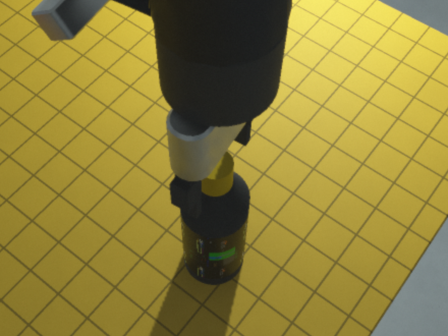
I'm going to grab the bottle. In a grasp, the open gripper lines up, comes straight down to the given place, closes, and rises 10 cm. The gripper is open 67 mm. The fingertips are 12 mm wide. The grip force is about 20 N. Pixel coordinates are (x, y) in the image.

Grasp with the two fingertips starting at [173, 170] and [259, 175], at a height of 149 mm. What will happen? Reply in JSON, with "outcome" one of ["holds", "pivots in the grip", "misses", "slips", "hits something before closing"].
{"outcome": "holds"}
